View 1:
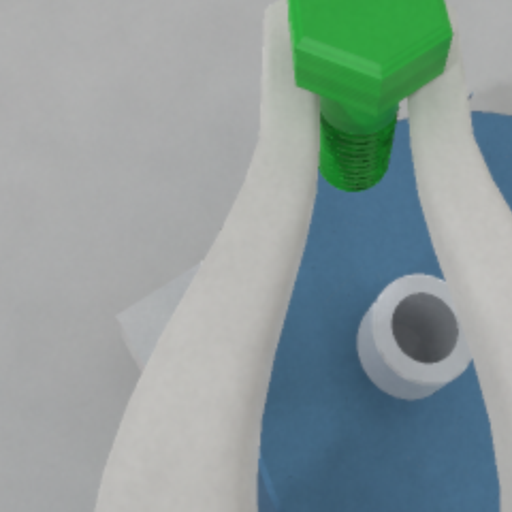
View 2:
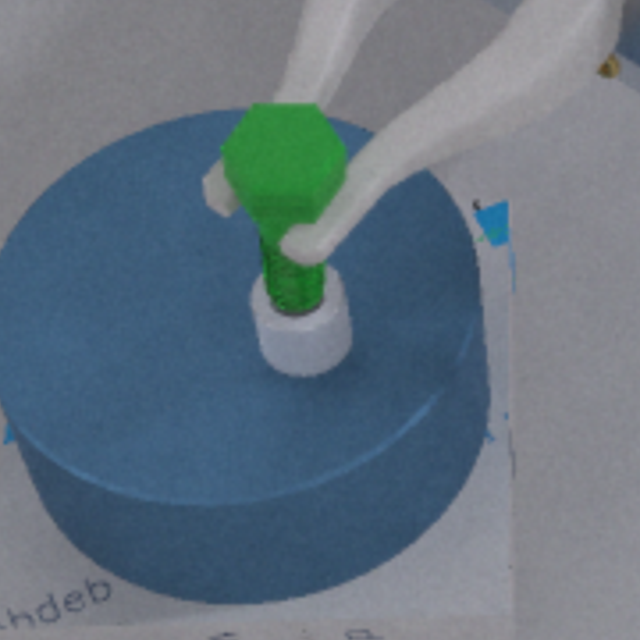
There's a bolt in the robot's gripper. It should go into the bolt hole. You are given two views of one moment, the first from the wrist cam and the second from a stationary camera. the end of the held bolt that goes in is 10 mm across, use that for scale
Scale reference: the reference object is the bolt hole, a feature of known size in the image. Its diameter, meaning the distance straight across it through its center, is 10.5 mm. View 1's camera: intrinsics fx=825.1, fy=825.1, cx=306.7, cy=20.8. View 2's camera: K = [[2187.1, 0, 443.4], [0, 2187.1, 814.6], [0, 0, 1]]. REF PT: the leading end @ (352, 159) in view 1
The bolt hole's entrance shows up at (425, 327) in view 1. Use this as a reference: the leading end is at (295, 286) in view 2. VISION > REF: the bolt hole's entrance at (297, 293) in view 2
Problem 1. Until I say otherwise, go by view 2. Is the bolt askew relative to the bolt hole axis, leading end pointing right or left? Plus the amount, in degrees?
left, 4°
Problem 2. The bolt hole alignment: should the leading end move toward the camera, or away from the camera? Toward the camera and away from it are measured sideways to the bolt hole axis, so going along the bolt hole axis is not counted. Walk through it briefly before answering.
View 2: leading end at (295, 286), bolt hole at (297, 293)
View 1: leading end at (352, 159), bolt hole at (425, 327)
Let g be the gap along the axis, d the offset away from view 2's camera, and s the offset to the right in view 2
s ≈ 0.0 mm
In view 2 it looks 1.1 mm out along the axis: 0.65 g + 0.76 d = 1.1
In view 1 it looks -21.6 mm across the axis (down is positive): 1.0 d + 0.1 s = -21.6
Solving: g = 26.9 mm, d = -21.6 mm
Answer: away
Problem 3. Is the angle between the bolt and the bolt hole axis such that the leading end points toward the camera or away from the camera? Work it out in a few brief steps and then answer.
If it were straight, the bolt would be seen about 41° from end-on
It's seen about 34° from end-on
Its rear end leans 41 - 34 = 7° toward the camera, so its leading end points away from the camera
Answer: away
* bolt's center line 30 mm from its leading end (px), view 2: (285, 168)
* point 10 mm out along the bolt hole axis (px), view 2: (289, 255)
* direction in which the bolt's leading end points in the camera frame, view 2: [-0.01, 0.35, 0.94]
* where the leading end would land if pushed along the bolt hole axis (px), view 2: (317, 391)
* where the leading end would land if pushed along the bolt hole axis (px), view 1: (322, 228)
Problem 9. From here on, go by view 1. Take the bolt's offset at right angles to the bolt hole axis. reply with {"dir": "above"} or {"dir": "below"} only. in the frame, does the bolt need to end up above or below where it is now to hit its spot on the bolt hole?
{"dir": "below"}
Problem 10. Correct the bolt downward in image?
Yes
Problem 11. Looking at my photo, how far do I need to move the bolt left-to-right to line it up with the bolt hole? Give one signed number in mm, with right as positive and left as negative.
+15.8 mm
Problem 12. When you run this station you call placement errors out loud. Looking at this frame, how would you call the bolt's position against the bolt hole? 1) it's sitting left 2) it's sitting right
1
